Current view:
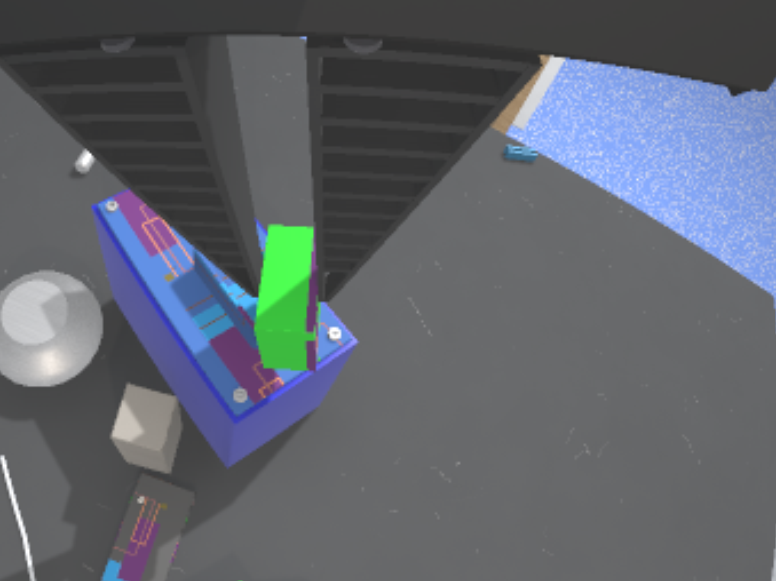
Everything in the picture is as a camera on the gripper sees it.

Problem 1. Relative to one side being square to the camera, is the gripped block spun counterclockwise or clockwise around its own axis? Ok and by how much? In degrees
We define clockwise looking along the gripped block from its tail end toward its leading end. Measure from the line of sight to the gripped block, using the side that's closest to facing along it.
Clockwise, 10°
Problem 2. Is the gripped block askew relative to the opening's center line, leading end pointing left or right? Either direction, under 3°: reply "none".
Right
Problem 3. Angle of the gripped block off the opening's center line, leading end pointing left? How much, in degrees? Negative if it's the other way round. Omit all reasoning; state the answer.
-11
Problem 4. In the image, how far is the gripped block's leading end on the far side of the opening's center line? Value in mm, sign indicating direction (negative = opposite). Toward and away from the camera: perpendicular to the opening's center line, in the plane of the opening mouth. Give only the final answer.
-18
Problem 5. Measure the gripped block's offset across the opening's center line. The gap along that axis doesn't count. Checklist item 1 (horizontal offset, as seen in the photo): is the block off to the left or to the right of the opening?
Right
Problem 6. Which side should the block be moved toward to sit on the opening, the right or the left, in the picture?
left
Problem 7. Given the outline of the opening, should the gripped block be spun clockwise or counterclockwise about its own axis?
Counterclockwise
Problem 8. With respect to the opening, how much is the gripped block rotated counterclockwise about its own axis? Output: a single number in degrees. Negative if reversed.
-42
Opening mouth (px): [249, 273]
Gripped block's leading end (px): [294, 320]
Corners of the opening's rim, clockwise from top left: [198, 247], [241, 225], [302, 301], [258, 327]
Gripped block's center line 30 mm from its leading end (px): [290, 276]
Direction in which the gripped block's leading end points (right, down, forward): [-0.01, 0.59, 0.81]
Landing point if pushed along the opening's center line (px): [291, 328]
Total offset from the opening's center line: 27 mm
